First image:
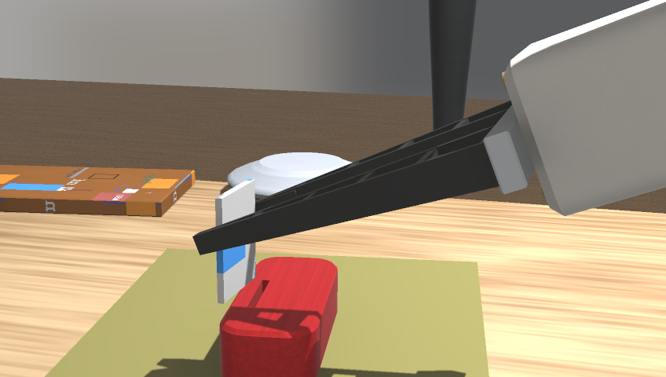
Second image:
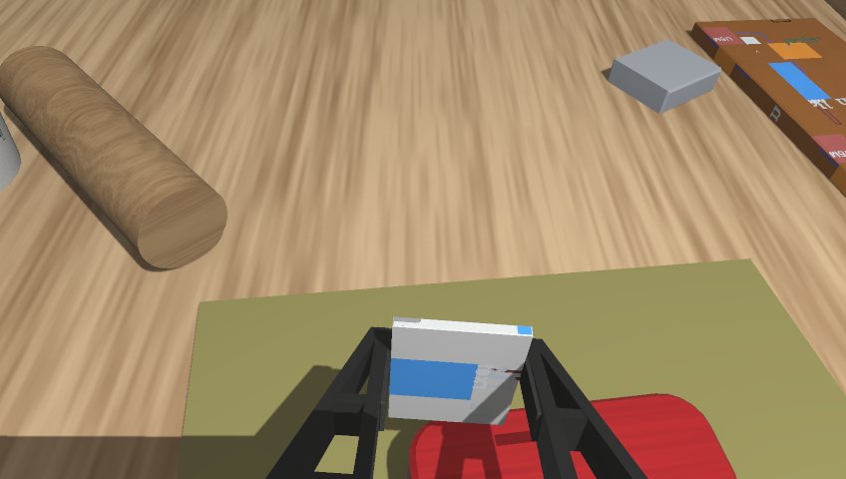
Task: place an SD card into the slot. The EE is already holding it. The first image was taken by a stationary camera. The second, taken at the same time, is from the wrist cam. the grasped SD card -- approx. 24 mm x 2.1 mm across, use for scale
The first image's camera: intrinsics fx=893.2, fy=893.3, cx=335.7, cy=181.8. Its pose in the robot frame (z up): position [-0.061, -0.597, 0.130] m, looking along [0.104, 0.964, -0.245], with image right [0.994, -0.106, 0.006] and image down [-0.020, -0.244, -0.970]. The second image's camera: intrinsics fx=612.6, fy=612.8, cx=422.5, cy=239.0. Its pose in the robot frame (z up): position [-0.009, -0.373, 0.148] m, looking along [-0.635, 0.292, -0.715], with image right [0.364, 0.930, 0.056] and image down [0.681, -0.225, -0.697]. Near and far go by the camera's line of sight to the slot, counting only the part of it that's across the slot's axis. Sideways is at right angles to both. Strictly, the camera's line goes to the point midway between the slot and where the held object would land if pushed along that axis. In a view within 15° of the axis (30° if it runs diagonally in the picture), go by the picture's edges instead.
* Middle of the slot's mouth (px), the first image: (259, 293)
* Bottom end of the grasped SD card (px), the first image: (237, 289)
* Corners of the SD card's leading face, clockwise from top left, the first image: (217, 303), (249, 276), (256, 277), (224, 304)
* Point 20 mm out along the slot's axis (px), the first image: (258, 235)
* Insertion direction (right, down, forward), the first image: [-0.01, 0.97, 0.24]
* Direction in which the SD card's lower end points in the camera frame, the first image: [-0.01, 0.97, 0.24]
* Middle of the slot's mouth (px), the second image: (548, 434)
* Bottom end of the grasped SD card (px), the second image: (446, 417)
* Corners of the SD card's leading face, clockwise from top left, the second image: (389, 408), (503, 416), (503, 425), (388, 417)
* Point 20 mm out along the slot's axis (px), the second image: (568, 387)
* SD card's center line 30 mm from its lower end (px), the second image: (461, 332)
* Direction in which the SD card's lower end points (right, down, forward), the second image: [-0.06, 0.69, 0.72]
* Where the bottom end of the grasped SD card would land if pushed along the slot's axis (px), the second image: (442, 439)
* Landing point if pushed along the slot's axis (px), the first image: (238, 320)

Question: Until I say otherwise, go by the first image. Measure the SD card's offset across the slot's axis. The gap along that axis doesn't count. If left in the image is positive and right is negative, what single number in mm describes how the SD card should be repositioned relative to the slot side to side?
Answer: -6.8 mm

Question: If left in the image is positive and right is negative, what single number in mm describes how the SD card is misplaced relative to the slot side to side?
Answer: +6.8 mm

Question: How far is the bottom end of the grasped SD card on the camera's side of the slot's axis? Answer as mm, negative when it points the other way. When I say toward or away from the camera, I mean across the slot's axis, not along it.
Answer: 23.0

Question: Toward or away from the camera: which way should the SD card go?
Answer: Away from the camera

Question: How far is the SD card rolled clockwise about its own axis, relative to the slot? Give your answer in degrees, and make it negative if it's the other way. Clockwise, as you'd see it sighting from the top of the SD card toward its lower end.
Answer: 11

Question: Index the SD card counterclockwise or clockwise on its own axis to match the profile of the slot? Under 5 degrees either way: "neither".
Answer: Counterclockwise

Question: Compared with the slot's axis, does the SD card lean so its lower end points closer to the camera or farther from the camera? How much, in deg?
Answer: 0 degrees
